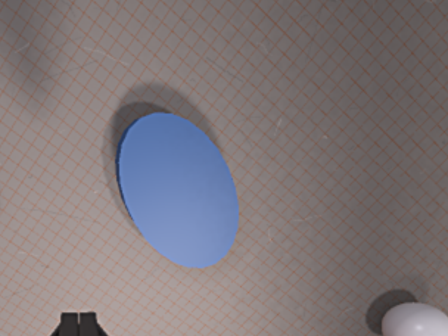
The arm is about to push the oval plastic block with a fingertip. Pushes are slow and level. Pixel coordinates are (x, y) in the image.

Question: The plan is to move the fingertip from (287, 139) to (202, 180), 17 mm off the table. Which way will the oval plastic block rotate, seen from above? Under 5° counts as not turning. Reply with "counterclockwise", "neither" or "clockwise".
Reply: neither
